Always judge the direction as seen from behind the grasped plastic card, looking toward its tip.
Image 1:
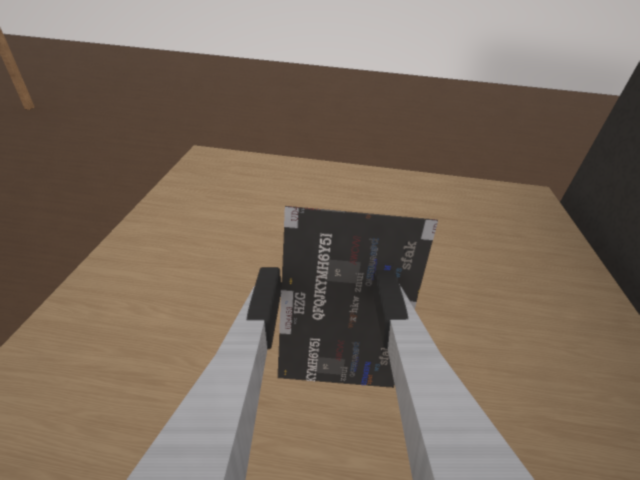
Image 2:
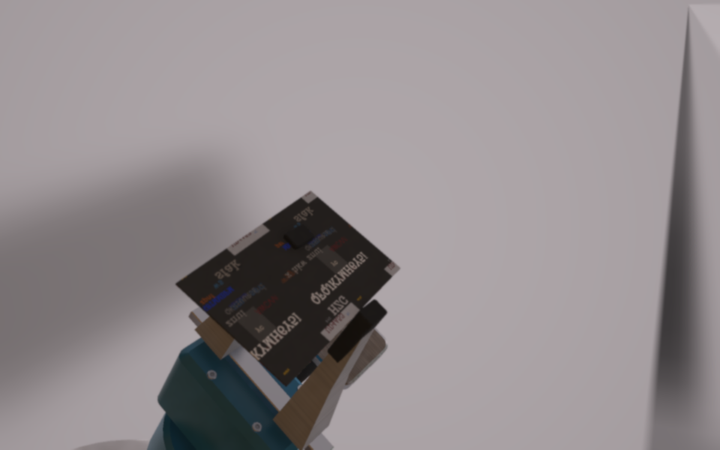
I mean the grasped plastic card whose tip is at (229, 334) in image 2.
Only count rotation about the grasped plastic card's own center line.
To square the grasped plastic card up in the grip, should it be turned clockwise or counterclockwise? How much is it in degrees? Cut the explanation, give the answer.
counterclockwise, 1.0°
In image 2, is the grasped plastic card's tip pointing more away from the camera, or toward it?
toward
